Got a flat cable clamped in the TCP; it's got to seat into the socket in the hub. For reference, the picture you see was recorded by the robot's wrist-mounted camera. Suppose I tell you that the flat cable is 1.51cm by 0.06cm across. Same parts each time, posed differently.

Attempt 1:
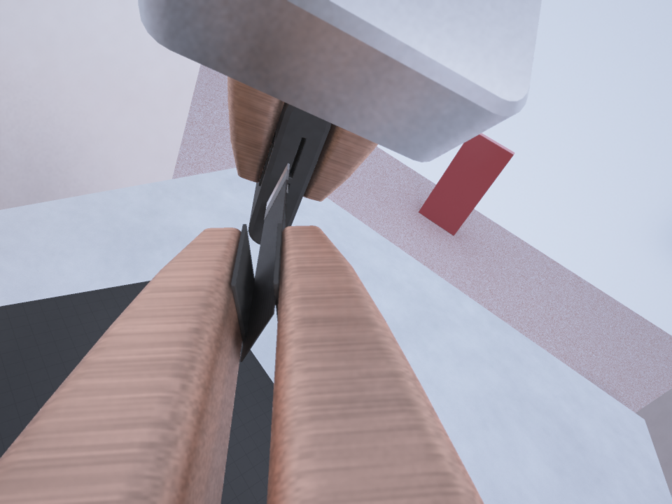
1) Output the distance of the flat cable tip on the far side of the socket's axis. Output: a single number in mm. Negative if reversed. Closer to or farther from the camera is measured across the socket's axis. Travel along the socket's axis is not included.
-3.0
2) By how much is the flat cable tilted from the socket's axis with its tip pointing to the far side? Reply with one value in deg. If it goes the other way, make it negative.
0
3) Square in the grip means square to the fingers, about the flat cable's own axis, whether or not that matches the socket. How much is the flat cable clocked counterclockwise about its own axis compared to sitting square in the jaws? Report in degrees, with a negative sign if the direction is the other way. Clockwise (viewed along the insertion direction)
-28
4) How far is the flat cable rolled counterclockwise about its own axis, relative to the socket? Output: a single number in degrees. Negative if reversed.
-8
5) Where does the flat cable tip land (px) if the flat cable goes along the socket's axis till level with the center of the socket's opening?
(280, 149)
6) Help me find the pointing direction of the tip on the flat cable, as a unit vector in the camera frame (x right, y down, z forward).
[-0.05, -0.62, 0.79]

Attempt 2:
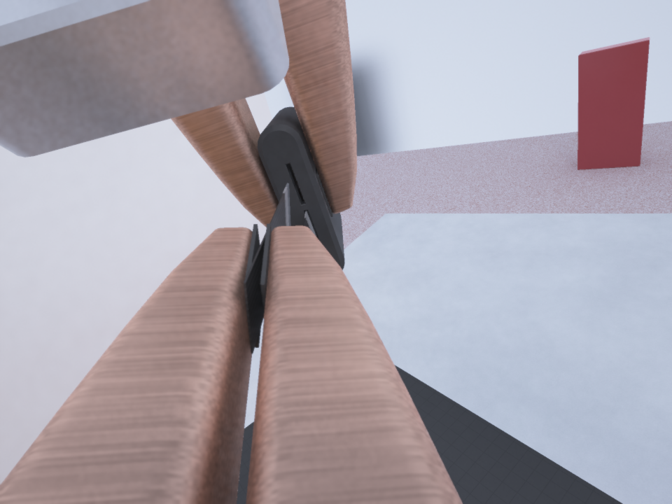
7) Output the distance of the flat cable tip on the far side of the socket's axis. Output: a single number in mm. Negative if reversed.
-0.2
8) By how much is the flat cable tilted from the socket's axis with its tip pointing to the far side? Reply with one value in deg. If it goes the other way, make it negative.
1
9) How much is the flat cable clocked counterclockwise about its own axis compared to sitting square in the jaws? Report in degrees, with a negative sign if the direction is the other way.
0
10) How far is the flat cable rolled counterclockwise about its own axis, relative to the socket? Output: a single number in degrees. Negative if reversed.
-19
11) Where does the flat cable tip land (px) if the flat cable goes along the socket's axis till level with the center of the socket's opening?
(294, 183)
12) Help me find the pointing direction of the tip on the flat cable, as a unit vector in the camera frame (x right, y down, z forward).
[0.01, -0.44, 0.90]

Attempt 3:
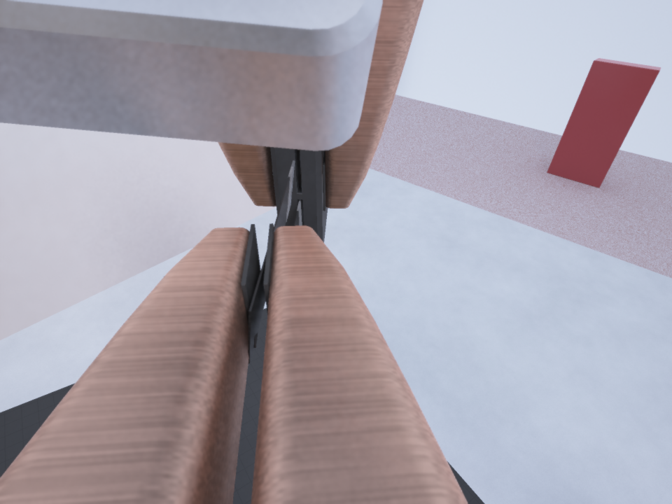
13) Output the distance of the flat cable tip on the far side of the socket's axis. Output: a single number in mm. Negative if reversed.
-1.3
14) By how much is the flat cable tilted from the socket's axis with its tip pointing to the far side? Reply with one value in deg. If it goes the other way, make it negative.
0
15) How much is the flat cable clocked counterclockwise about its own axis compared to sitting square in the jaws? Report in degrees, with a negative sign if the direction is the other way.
-8
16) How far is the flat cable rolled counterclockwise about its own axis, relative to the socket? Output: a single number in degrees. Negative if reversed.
-8
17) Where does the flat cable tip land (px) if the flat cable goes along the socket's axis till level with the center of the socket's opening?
(296, 167)
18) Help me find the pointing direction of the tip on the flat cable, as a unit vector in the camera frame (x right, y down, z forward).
[0.04, -0.62, 0.78]

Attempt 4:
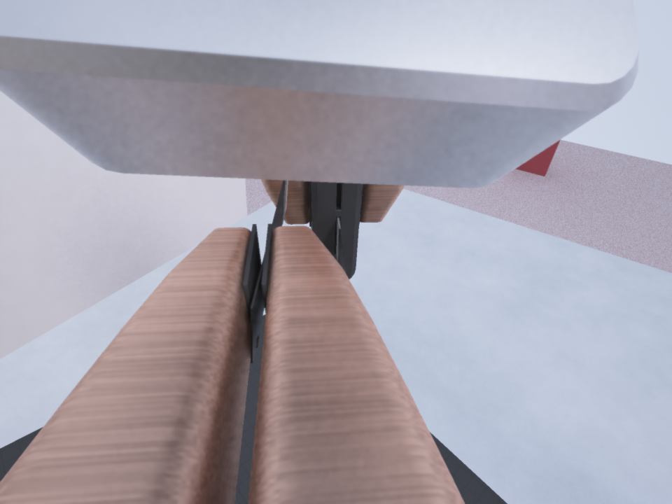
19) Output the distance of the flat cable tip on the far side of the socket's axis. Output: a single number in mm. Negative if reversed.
-3.6
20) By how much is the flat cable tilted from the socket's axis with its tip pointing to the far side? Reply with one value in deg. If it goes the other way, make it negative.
2
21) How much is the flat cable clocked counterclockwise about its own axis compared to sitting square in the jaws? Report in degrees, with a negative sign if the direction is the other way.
-6
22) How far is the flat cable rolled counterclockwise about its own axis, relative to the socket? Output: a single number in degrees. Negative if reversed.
-6
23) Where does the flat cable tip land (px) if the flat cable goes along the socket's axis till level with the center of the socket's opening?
(286, 181)
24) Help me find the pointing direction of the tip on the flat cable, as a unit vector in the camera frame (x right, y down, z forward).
[0.01, -0.60, 0.80]

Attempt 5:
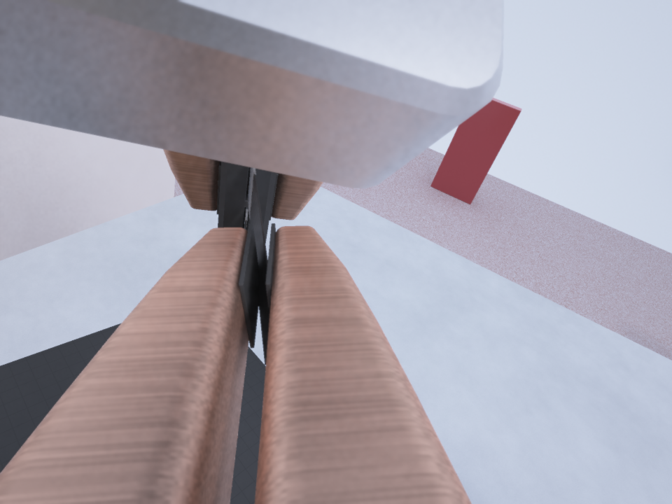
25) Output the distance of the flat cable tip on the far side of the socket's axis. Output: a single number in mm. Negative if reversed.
-0.3
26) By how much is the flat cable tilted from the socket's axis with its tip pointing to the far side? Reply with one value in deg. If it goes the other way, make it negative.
0
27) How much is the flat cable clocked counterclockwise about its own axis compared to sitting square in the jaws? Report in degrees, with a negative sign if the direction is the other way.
-11
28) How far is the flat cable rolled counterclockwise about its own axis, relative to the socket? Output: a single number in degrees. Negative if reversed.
1
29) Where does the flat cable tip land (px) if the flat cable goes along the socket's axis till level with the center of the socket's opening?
(250, 177)
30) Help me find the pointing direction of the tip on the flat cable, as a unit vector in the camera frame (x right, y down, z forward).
[-0.22, -0.64, 0.73]

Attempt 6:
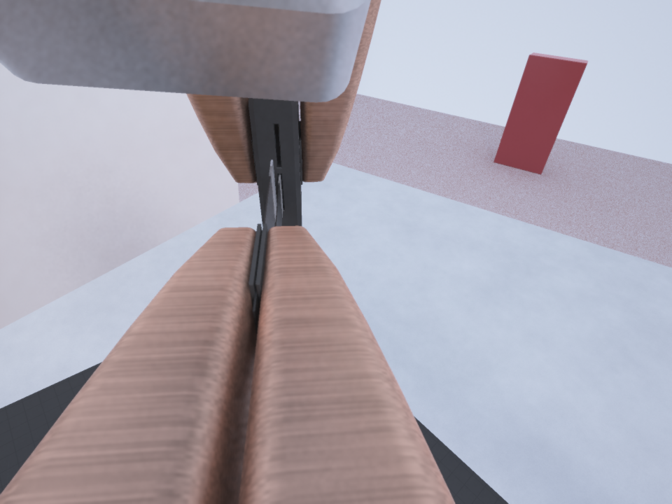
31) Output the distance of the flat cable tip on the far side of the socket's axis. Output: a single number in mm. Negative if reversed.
0.0
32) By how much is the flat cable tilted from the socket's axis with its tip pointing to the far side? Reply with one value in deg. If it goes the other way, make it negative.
0
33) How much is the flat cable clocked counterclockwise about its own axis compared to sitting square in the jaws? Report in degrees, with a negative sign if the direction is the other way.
0
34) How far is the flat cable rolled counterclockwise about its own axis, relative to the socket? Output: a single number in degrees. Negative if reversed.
0
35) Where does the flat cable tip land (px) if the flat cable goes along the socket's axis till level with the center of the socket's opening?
(277, 146)
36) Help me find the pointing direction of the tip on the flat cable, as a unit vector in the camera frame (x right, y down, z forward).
[-0.08, -0.62, 0.78]

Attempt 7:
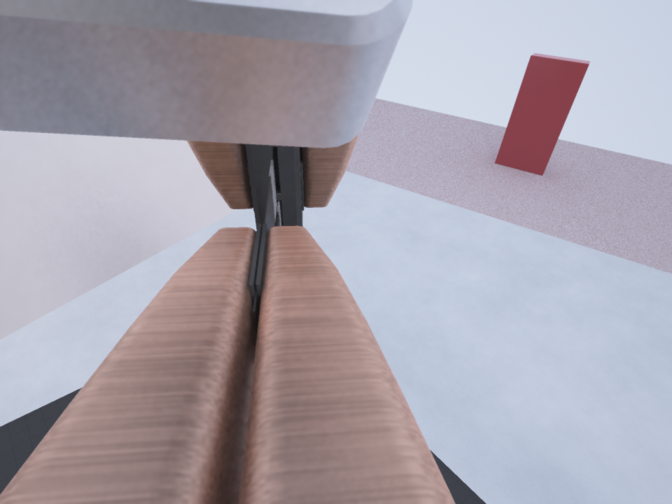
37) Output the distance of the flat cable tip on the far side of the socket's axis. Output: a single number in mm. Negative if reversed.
0.2
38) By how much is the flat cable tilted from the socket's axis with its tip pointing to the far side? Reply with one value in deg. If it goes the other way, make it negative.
0
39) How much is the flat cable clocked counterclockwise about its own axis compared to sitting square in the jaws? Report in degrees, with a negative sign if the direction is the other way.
0
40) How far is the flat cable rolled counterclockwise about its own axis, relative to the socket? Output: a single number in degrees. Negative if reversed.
0
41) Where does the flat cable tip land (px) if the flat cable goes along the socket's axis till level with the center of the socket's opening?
(275, 171)
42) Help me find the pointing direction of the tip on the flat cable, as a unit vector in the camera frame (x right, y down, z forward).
[-0.08, -0.62, 0.78]

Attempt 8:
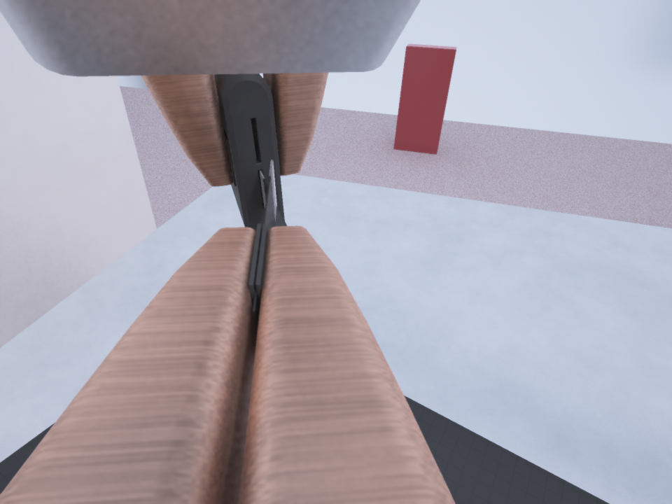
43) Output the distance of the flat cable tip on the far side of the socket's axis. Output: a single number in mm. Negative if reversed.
2.8
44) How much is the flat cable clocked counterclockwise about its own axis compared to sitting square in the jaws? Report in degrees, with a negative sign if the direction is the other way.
0
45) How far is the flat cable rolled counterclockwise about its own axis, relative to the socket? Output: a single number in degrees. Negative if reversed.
-1
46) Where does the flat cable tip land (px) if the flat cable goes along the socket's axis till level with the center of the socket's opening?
(257, 150)
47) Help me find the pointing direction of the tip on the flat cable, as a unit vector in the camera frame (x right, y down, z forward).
[-0.08, -0.62, 0.78]
